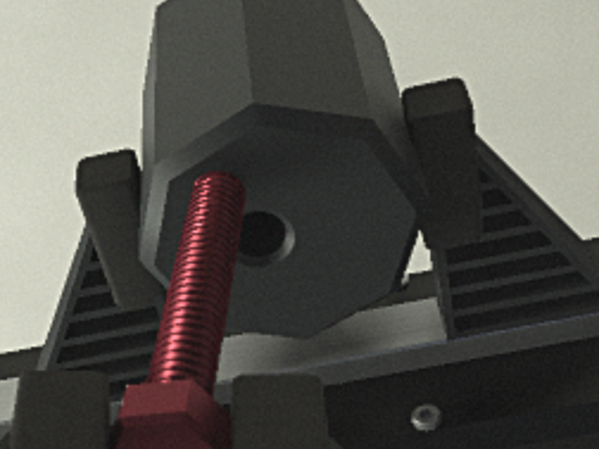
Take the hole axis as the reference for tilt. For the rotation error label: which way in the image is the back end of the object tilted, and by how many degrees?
Left, 7.7°
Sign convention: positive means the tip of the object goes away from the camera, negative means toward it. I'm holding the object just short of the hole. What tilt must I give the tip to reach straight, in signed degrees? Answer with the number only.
-3.7
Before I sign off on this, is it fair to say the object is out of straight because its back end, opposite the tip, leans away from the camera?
No
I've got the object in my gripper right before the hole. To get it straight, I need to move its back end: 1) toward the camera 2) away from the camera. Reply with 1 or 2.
2
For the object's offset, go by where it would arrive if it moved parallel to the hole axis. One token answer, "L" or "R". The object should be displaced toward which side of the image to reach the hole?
R
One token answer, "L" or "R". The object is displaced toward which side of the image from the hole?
L
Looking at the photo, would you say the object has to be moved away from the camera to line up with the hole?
Yes
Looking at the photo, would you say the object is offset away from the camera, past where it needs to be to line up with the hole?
No
